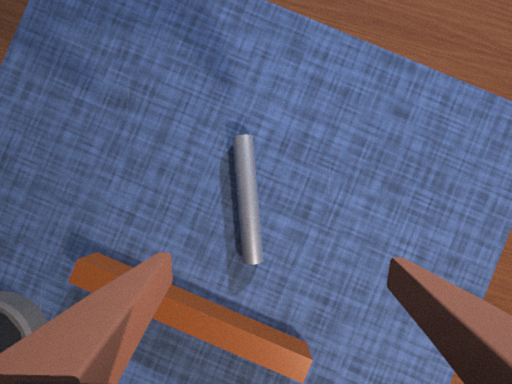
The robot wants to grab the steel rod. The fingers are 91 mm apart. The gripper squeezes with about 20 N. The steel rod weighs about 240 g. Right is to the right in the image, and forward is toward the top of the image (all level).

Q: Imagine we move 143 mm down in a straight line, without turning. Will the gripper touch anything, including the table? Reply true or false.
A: true
